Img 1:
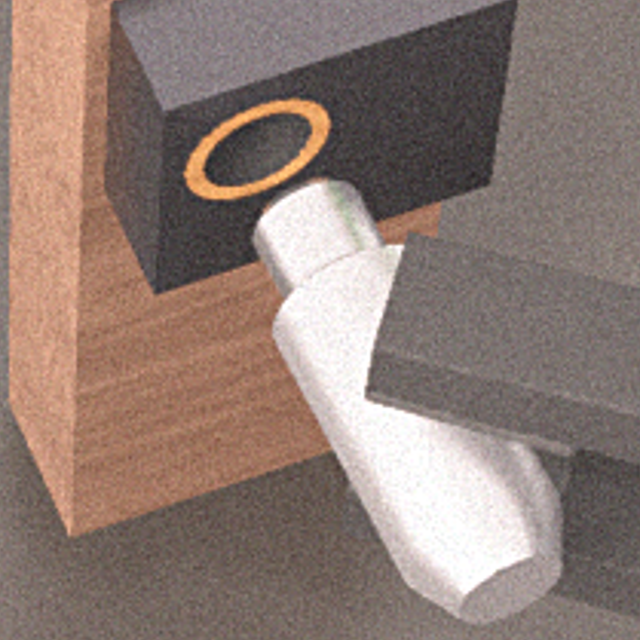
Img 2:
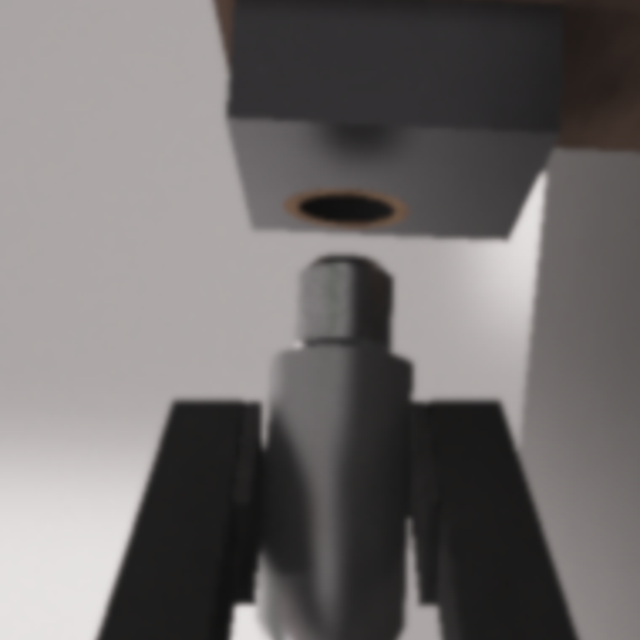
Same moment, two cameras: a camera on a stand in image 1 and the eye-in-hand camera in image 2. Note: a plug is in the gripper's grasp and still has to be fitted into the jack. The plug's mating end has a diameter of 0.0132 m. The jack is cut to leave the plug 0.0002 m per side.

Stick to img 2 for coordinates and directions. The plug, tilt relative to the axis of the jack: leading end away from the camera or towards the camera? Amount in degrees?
Away, 2.2°
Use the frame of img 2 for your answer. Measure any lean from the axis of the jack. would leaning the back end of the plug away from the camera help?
yes
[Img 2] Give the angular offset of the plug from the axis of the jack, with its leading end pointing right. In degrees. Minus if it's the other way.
-0.1
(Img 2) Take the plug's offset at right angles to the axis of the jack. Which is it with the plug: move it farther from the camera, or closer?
Move it farther from the camera, 2 mm.
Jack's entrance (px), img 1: [257, 149]
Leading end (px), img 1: [298, 205]
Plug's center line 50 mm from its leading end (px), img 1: [489, 552]
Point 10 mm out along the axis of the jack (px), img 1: [291, 217]
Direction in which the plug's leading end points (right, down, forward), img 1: [-0.38, -0.81, 0.45]
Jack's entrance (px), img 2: [346, 209]
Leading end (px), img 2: [347, 264]
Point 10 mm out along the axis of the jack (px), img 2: [343, 278]
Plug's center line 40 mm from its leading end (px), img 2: [333, 558]
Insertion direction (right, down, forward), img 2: [0.05, -0.98, 0.21]
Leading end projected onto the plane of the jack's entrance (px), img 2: [350, 205]
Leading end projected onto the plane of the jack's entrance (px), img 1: [269, 148]
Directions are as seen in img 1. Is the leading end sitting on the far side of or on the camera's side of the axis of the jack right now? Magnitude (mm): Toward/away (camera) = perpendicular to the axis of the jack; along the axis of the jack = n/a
Far side, 1 mm
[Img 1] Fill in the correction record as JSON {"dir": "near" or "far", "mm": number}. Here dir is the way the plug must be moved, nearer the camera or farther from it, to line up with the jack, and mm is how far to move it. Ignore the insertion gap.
{"dir": "near", "mm": 1}
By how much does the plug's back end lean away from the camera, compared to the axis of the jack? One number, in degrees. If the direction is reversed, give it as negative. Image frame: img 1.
0.7
